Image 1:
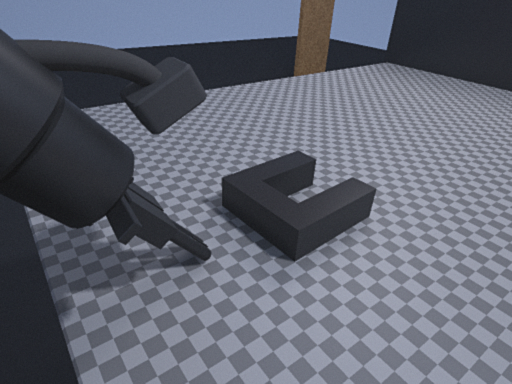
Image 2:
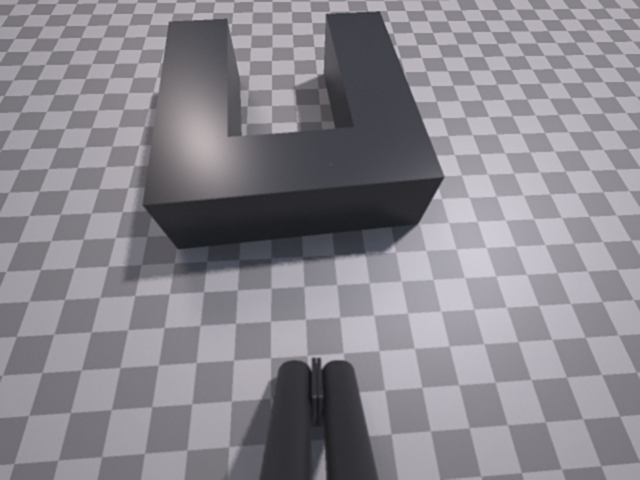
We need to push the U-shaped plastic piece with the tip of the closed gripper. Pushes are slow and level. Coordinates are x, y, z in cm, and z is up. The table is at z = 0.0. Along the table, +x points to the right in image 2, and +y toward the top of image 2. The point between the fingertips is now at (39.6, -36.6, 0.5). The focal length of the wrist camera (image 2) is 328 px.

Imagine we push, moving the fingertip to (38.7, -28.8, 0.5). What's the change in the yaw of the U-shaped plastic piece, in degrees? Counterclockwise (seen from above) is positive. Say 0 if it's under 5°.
0

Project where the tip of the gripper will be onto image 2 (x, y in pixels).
(297, 184)

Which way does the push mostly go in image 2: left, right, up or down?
up

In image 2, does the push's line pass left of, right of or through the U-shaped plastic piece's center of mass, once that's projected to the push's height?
Through it
